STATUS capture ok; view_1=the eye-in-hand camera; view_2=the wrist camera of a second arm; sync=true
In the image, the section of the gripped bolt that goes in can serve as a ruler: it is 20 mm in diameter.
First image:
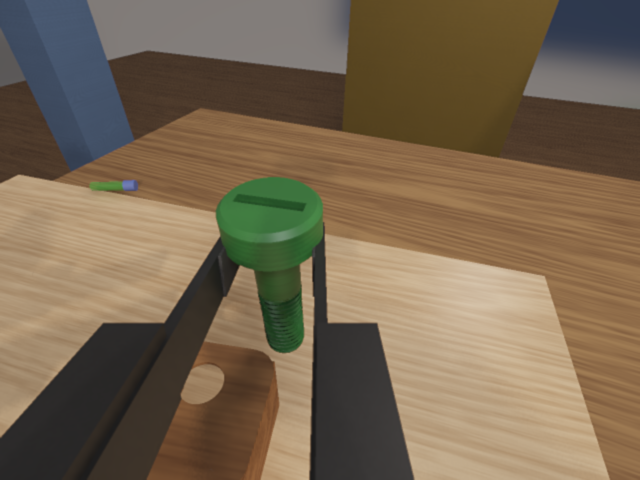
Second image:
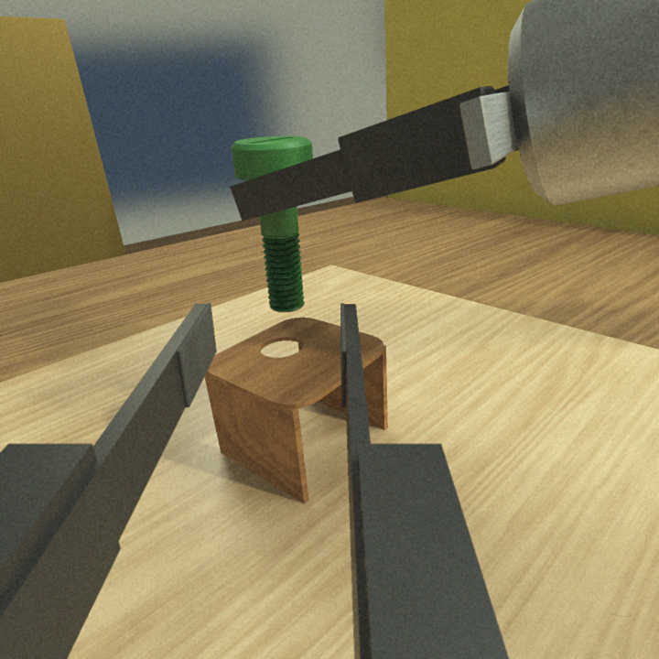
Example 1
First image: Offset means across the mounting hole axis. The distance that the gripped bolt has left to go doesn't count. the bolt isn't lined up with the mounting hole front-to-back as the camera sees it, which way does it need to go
forward, toward the camera
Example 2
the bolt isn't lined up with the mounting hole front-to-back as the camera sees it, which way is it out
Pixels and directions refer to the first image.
back, away from the camera
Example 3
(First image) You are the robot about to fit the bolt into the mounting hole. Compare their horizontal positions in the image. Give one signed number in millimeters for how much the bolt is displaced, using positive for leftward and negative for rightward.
-43.5 mm
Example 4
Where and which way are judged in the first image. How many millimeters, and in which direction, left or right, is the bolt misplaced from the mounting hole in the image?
43.5 mm, right
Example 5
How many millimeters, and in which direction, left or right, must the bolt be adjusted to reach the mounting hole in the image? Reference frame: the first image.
43.5 mm, left
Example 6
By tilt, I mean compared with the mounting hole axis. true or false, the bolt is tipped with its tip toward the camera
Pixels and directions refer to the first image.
false
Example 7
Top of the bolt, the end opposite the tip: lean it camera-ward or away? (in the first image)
Away
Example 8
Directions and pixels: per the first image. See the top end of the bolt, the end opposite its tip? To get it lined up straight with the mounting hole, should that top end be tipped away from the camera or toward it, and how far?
Away from the camera, 2 degrees.
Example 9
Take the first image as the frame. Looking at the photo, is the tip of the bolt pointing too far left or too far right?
It's pointing too far right.
